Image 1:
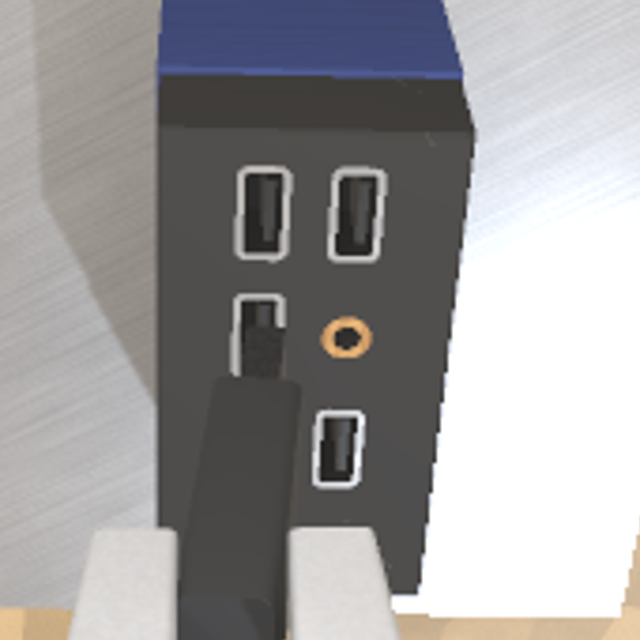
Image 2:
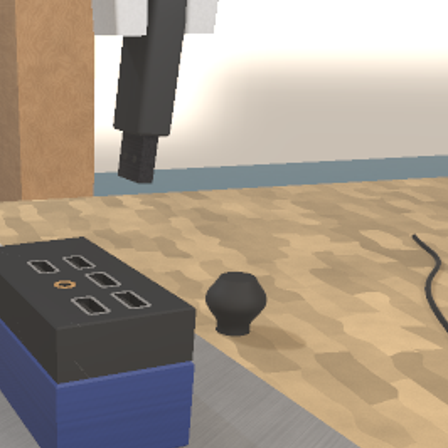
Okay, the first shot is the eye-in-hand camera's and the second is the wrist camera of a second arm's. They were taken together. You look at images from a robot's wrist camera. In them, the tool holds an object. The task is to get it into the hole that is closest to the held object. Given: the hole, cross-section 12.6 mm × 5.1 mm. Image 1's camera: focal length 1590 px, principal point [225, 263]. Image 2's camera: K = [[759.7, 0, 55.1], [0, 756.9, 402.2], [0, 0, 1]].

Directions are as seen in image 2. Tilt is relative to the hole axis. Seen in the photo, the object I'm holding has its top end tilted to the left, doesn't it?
No

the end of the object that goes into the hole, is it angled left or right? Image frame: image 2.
left

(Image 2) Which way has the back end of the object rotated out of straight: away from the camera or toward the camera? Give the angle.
Away from the camera, 2.8°

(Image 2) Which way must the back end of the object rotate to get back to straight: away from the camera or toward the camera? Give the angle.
Toward the camera, 2.8°
